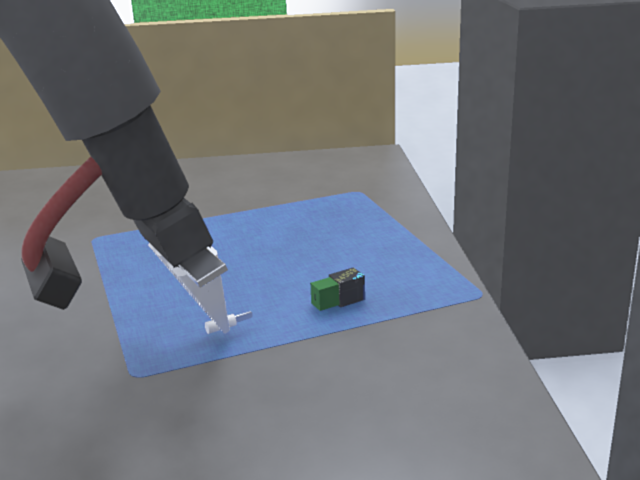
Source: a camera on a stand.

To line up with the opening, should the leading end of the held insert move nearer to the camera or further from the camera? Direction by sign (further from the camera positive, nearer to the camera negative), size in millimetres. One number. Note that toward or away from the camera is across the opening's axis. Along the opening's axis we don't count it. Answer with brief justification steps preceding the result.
Tip at (252, 314), opening at (315, 296)
Gap along the axis ≈ 56.5 mm
Pushed straight in, it lands at (313, 295)
Its miss has a component of 0.8 px further from the camera
Scale that way ≈ 0.49 px/mm
Offset = 0.8 / 0.49 = 1.6 mm
=> -1.6
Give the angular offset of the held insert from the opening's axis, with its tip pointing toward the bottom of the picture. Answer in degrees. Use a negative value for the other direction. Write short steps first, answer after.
Tip at (252, 314)
30 mm back along its center line: (217, 324)
If it were straight, that would be at (217, 324)
The difference has a component of 0.0 px toward the bottom of the picture
At about 1.27 px/mm, that's 0.0 / 1.27 = 0.0 mm
Its rear end leans asin(0.0 / 30) = 0° that way
=> 0
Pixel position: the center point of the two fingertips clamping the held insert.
(222, 327)
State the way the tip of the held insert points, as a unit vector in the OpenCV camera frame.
[0.87, -0.24, 0.43]
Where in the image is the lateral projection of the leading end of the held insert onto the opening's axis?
(253, 315)
